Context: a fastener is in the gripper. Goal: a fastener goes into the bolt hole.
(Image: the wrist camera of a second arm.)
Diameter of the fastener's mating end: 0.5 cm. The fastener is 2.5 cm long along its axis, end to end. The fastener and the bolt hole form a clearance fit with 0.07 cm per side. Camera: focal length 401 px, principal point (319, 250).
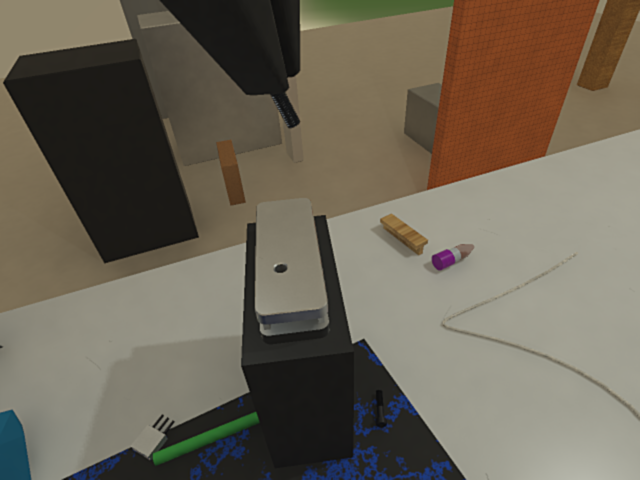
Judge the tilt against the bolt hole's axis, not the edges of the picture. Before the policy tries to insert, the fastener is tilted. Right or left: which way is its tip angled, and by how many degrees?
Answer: Right, 21.5 degrees
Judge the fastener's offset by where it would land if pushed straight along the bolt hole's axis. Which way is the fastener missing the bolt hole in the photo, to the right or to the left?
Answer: It's missing it to the right.
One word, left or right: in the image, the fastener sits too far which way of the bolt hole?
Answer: right
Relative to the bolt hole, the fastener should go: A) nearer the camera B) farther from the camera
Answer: B
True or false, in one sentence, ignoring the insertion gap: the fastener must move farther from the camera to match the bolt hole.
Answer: True, it must move farther from the camera.
